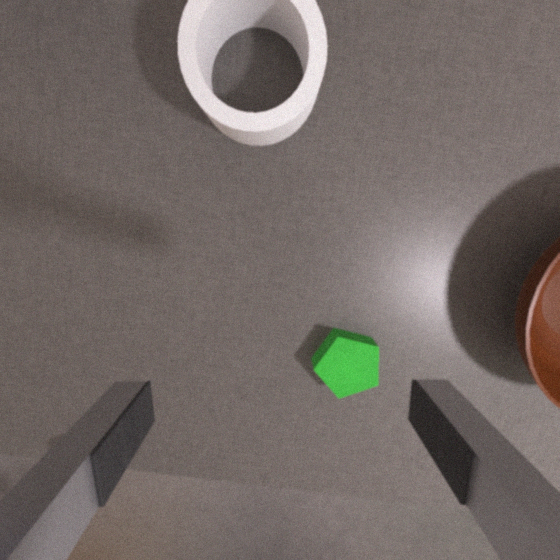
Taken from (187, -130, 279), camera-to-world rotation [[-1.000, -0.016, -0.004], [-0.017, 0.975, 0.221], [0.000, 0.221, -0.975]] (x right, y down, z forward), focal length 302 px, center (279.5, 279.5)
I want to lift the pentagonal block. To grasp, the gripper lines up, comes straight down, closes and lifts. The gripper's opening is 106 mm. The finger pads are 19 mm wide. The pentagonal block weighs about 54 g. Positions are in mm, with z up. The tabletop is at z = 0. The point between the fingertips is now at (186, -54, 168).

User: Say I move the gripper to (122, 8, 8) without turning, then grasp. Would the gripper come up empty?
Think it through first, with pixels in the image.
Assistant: Open fingertips: (290, 357) and (398, 356)
Their height above the table: 8 mm
Way in: clear.
The fingers overlap it by 15 mm from their tips.
Width at the pads: 60 mm
Once gripped, the pads press on it head-on.
Weight: about 54 g
Center of mass: (346, 362), 4 mm horizontally from the middle of where it's gripped
The pads can hold that.
Answer: No
